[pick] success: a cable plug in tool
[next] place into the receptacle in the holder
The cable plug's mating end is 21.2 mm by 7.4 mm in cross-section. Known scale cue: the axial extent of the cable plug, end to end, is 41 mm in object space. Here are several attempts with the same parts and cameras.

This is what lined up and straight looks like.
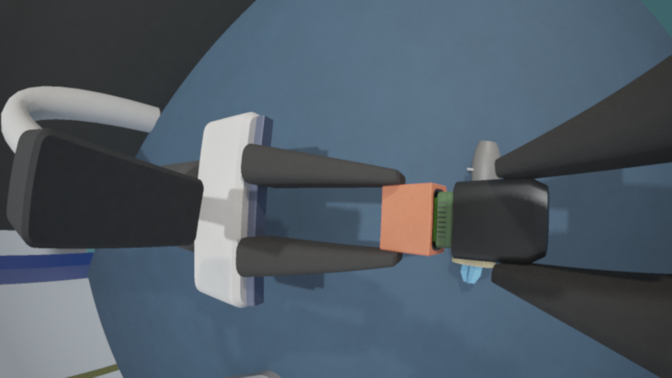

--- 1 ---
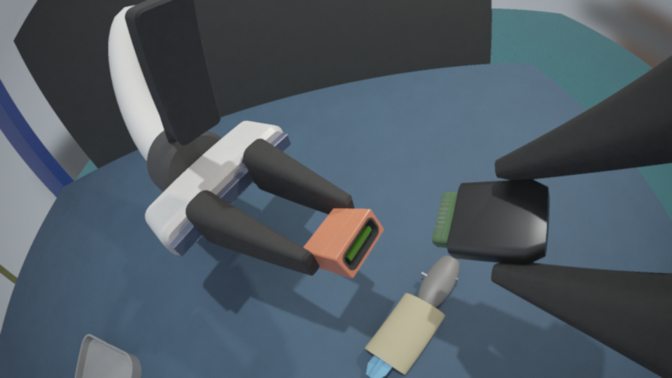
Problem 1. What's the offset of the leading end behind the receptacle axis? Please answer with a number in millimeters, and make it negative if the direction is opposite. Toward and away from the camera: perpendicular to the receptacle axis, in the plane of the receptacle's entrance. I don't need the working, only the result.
+14.1
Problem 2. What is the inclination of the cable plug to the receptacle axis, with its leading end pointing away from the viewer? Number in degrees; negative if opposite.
0
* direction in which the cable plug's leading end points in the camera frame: [-0.64, 0.04, 0.77]
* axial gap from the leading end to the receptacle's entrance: 27.8 mm

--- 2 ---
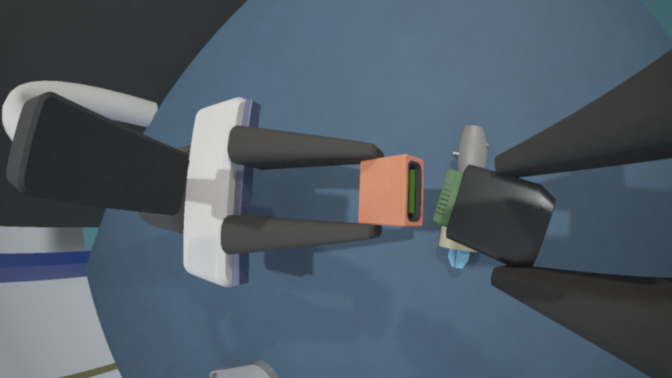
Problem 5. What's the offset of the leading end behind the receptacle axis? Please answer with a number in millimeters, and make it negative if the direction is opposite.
+5.1
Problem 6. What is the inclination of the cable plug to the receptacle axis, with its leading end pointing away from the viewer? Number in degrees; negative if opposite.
+1
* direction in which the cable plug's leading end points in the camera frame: [-0.61, -0.27, 0.74]
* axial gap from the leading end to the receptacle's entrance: 10.3 mm

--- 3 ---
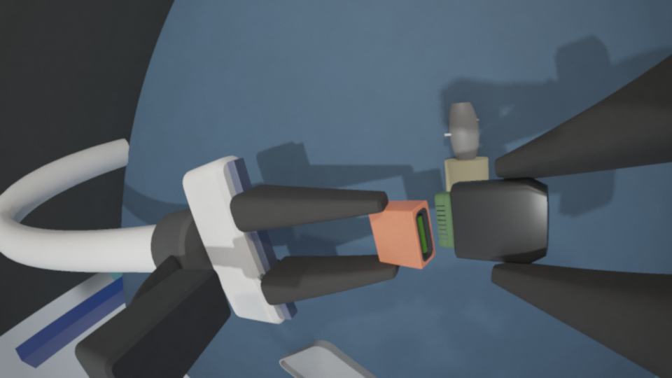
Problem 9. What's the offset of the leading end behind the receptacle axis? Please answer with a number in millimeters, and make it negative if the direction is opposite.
-7.4
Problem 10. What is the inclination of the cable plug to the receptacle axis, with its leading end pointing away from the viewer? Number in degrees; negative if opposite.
0
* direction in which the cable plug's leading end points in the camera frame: [-0.64, 0.04, 0.77]
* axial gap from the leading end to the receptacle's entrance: 11.2 mm

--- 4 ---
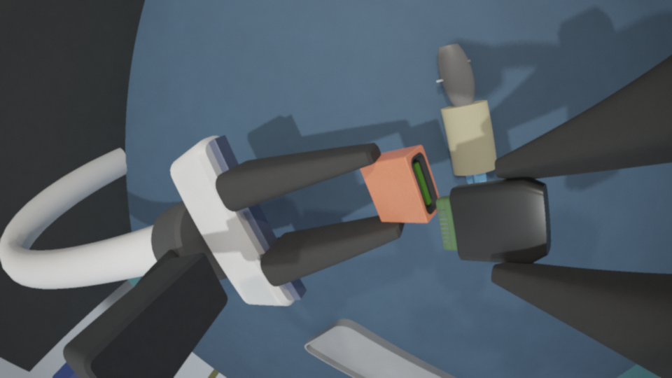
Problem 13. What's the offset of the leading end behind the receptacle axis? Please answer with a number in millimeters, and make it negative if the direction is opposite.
+8.1
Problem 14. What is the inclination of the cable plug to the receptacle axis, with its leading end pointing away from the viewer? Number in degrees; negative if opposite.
+3
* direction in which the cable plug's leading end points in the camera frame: [-0.56, 0.09, 0.82]
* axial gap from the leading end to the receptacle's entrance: 3.3 mm

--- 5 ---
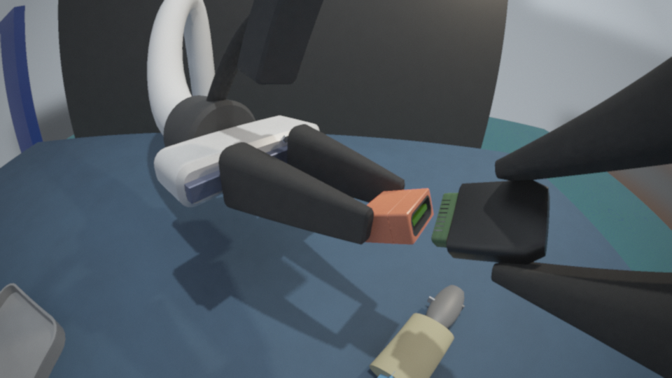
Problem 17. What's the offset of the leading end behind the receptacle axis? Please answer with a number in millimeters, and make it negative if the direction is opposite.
-4.3
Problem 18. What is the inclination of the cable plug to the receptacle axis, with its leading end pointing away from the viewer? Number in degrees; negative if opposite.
+10
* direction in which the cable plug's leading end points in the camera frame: [-0.64, 0.04, 0.77]
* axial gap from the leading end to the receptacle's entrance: 9.8 mm

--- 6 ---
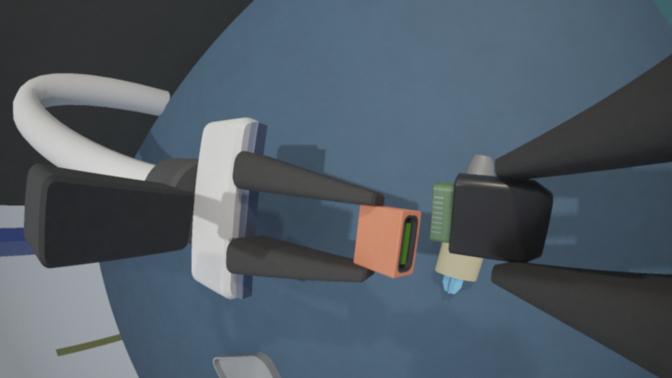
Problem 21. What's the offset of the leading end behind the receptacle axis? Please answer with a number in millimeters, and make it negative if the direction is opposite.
-6.6
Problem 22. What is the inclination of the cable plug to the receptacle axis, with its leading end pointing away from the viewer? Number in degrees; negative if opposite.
-21
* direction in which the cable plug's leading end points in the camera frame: [-0.85, -0.09, 0.53]
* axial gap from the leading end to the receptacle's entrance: 12.9 mm

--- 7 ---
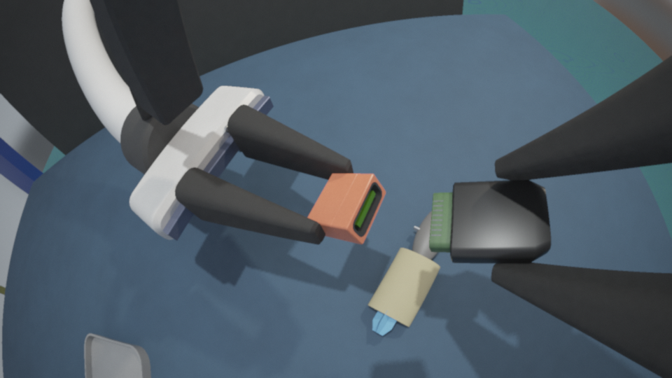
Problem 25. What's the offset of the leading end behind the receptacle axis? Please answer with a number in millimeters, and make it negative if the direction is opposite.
+0.5
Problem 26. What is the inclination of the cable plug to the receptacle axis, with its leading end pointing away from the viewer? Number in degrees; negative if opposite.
-12
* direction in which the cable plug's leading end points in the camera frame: [-0.86, 0.03, 0.50]
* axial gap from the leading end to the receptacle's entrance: 28.7 mm
